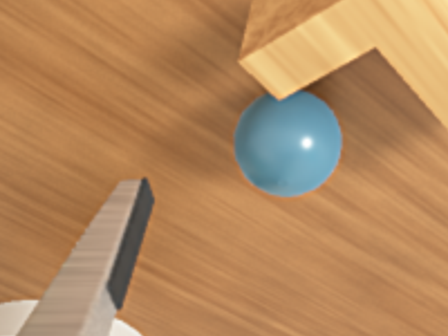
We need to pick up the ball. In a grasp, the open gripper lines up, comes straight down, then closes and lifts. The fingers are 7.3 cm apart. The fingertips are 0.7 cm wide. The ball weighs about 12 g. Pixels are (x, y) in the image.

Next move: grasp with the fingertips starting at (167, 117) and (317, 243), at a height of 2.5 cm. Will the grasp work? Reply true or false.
false
